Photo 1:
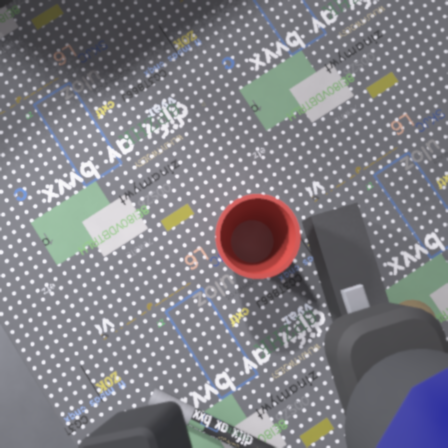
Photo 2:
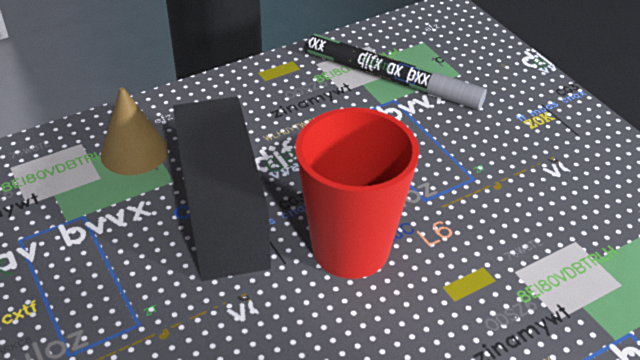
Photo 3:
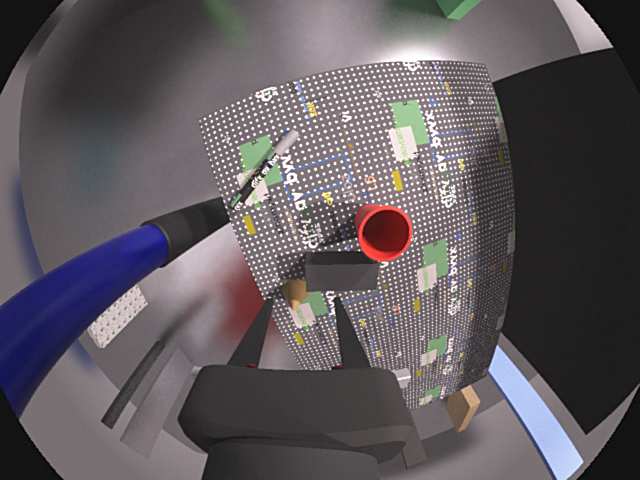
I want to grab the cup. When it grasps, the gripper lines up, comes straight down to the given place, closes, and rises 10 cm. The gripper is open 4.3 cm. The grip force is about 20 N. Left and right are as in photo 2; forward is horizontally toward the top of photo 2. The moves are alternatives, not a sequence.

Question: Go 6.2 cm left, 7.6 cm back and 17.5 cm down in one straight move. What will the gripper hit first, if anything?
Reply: The box

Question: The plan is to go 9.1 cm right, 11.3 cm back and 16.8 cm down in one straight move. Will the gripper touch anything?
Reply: Yes

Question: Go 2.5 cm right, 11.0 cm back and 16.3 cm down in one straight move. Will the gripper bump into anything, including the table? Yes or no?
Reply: Yes

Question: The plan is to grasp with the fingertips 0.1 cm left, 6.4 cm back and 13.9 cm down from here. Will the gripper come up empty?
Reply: Yes.
